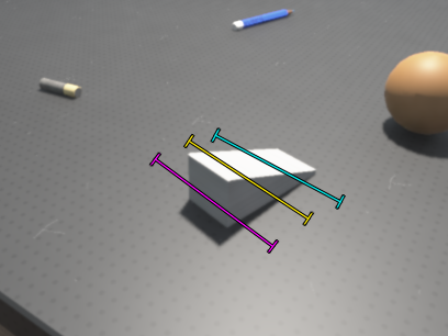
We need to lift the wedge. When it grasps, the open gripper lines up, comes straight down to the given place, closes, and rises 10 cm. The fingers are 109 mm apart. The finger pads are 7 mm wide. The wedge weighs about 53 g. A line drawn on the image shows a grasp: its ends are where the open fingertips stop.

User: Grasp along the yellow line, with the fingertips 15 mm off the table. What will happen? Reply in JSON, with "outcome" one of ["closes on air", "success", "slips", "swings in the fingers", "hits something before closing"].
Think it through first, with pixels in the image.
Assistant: Open fingertips: (189, 141) and (308, 218)
Way in: clear.
The fingers overlap it by 10 mm from their tips.
Width at the pads: 35 mm
Once gripped, the pads press on it head-on.
Weight: about 53 g
Center of mass: (243, 178), 2 mm horizontally from the middle of where it's gripped
The pads can hold that.
Answer: {"outcome": "success"}
